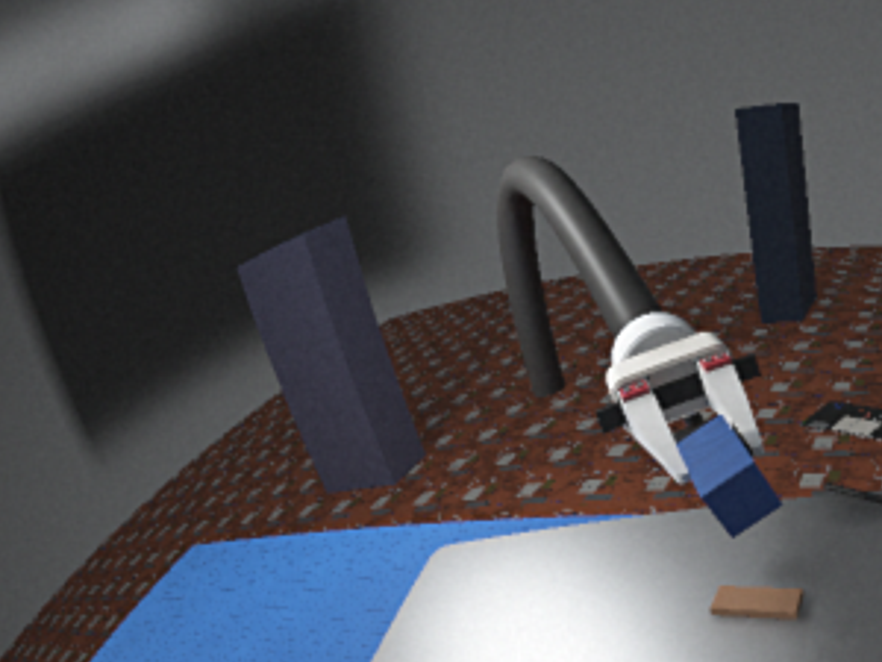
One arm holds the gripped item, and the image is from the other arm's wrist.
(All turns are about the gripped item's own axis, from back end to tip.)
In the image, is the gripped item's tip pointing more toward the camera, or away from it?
Toward
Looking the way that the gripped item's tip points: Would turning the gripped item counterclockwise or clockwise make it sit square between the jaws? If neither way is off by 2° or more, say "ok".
Counterclockwise
